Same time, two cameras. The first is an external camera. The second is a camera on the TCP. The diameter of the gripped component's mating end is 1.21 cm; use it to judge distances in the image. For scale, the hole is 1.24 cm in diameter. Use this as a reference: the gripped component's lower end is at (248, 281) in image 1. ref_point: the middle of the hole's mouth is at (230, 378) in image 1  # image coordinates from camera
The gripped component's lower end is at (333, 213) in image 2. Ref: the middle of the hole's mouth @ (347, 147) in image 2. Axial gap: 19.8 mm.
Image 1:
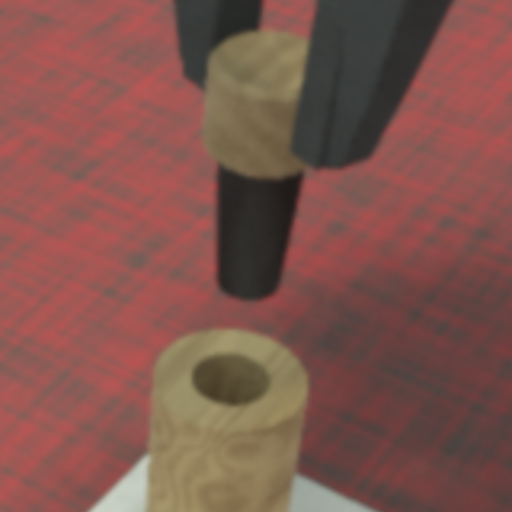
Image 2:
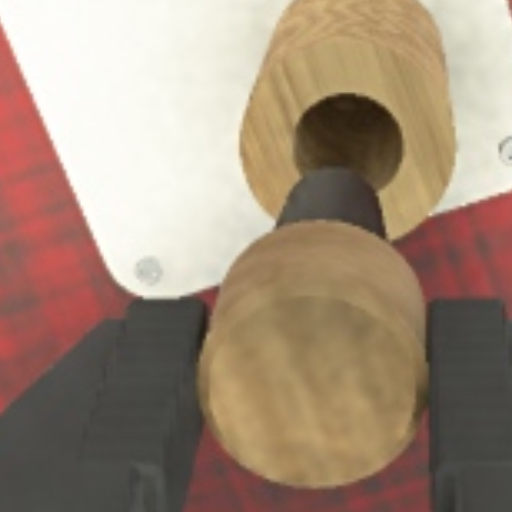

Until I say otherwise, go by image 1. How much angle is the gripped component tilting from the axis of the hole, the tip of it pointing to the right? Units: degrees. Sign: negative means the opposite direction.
0
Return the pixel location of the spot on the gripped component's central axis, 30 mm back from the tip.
(267, 109)
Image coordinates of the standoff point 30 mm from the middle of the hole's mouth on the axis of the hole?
(247, 224)
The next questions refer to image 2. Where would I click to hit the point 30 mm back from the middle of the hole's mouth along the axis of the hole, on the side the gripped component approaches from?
(337, 246)
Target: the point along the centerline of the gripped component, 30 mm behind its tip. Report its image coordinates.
(317, 345)
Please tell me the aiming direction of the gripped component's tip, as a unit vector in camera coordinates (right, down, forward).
[0.00, -0.30, 0.95]
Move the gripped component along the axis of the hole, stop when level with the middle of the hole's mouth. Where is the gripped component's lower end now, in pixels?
(340, 152)
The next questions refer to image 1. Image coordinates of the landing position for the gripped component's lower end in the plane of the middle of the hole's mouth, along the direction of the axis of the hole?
(236, 380)
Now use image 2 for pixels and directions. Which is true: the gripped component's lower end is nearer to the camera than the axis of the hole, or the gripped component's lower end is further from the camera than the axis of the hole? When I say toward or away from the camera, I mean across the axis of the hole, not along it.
Further
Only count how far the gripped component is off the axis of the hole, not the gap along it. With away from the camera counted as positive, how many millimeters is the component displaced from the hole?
1 mm
